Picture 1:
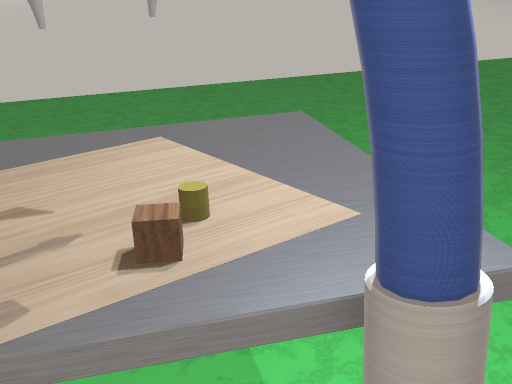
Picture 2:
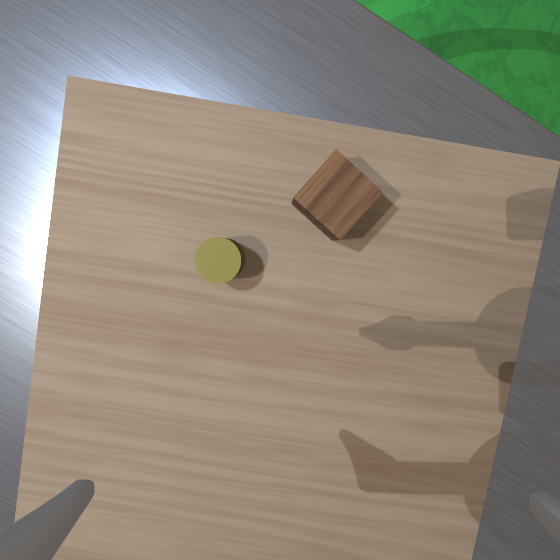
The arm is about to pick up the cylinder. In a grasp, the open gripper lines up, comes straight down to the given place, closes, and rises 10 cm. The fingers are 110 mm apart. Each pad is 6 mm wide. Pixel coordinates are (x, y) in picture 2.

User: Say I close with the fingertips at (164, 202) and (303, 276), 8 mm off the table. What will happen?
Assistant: It slips out as the fingers close.
